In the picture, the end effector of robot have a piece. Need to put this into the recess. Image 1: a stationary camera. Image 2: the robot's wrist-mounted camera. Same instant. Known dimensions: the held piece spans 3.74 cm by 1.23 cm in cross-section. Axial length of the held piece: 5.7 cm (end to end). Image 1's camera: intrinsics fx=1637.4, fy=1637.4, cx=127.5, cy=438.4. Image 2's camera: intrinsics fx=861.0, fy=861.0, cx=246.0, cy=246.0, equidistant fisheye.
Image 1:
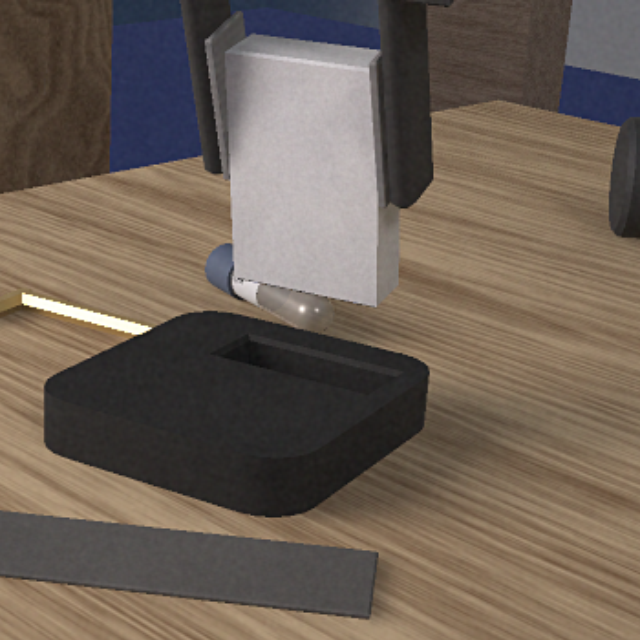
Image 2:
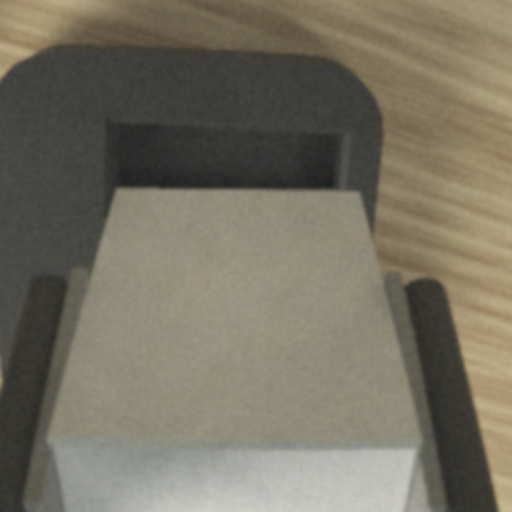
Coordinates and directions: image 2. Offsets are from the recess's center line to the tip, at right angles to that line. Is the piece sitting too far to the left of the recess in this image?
No

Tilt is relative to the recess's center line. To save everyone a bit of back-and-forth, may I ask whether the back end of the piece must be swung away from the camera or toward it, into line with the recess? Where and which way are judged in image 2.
Toward

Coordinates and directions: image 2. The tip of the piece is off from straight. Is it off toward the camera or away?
toward

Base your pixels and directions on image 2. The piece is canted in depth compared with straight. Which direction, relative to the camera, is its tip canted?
Toward the camera

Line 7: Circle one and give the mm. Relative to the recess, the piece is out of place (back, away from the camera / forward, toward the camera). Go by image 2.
Back, away from the camera, 2 mm

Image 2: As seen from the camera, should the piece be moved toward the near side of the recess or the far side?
near

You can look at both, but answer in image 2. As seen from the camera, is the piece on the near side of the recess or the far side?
far

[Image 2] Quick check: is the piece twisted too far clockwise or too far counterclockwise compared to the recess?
counterclockwise

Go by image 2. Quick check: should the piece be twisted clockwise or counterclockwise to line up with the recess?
clockwise
